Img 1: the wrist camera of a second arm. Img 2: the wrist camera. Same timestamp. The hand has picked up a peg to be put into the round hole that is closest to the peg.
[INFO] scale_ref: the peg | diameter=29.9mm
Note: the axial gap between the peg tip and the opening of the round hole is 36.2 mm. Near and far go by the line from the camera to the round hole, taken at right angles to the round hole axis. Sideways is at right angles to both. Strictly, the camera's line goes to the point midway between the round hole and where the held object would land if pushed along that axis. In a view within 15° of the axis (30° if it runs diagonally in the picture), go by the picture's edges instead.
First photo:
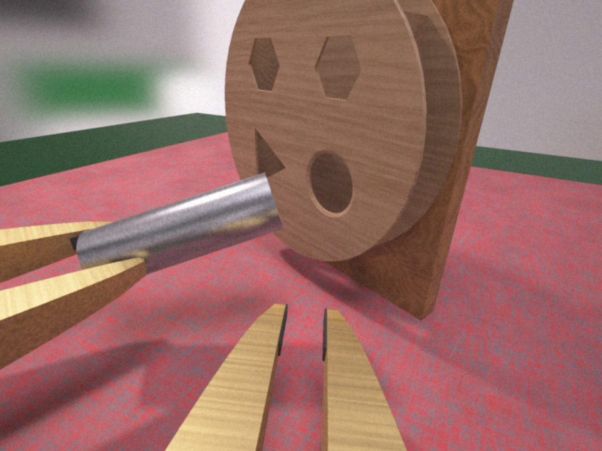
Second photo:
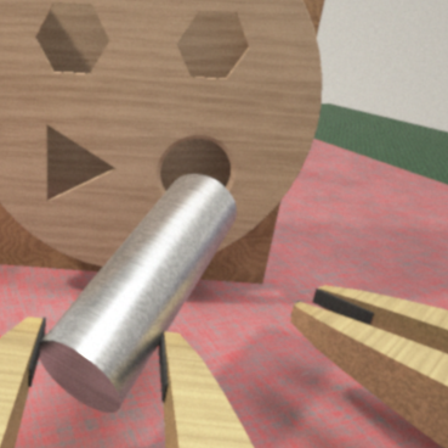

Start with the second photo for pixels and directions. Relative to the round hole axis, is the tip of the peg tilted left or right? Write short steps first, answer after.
Tip at (201, 204)
50 mm back along its center line: (144, 283)
If it were straight, that would be at (223, 264)
The difference has a component of 83.1 px left
At about 3.01 px/mm, that's 83.1 / 3.01 = 27.6 mm
Its rear end leans asin(27.6 / 50) = 34° that way, so its tip points right
Answer: right
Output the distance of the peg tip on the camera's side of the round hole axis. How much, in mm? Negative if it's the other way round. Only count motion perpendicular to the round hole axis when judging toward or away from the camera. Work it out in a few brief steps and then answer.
The second photo: tip at (201, 204), round hole at (195, 173)
The first photo: tip at (274, 200), round hole at (328, 184)
Let g be the gap along the axis, d the offset away from the second photo's camera, and s the offset to the right in the second photo
s ≈ -2.5 mm
In the second photo it looks 13.0 mm out along the axis: 0.34 g + 0.94 d + 0.02 s = 13.0
In the first photo it looks 28.3 mm out along the axis: 0.74 g - 0.68 s = 28.3
Solving: g = 35.9 mm, d = 0.9 mm
Answer: -0.9
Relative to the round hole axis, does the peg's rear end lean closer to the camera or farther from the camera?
farther
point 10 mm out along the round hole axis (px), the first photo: (315, 187)
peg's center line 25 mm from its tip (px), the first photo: (226, 216)
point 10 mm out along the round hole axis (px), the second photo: (198, 180)
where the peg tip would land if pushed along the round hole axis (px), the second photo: (191, 177)
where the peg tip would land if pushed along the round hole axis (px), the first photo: (326, 186)
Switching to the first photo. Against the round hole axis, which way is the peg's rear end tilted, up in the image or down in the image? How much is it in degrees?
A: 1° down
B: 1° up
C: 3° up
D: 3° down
D
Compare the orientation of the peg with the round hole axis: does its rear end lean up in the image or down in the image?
down
